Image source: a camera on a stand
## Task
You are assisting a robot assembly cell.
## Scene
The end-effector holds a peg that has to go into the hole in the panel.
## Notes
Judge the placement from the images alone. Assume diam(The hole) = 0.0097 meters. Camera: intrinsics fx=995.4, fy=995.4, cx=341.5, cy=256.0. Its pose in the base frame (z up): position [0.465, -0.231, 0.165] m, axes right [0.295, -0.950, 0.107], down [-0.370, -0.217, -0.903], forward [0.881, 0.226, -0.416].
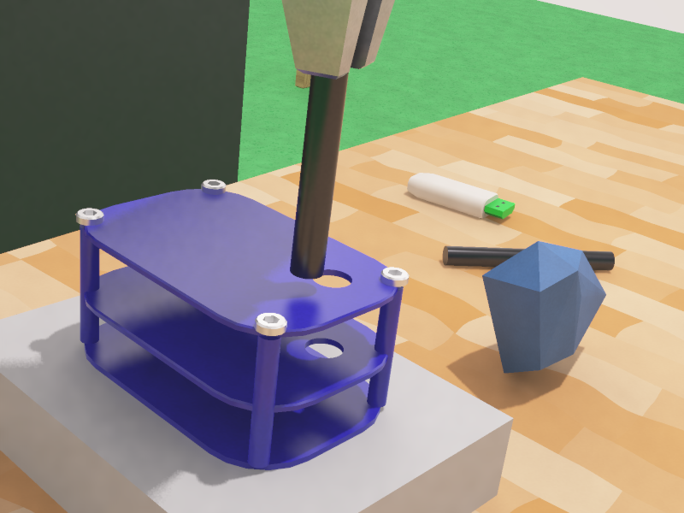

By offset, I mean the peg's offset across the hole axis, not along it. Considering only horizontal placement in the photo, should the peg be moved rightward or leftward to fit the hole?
It should be moved rightward.

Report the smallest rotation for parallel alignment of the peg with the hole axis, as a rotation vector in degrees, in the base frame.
[-1, 0, 0]

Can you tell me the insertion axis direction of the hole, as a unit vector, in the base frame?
[0.00, 0.00, -1.00]

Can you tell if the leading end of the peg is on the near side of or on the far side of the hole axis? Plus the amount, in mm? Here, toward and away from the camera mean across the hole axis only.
Near side, 7 mm

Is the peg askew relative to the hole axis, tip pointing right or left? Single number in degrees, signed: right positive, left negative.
-1

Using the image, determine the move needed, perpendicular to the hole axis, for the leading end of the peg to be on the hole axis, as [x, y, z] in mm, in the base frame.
[8.5, -4.0, 0.0]

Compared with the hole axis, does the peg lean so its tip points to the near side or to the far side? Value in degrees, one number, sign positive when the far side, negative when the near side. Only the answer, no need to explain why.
0

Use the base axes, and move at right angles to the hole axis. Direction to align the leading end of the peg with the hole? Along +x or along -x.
+x

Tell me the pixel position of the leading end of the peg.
(306,271)

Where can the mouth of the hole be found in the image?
(332,278)

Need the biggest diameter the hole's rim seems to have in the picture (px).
41 px

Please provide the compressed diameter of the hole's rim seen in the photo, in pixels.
18 px

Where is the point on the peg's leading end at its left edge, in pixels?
(289,269)

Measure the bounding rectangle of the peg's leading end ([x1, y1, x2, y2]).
[289, 264, 323, 279]

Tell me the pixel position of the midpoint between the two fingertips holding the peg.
(335,69)

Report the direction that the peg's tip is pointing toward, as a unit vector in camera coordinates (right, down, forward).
[-0.12, 0.90, 0.42]

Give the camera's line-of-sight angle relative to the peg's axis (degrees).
64°

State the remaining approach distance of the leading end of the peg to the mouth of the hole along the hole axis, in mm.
4 mm

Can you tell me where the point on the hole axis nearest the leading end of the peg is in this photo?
(334,261)

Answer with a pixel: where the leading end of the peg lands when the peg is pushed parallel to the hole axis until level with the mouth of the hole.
(304,288)
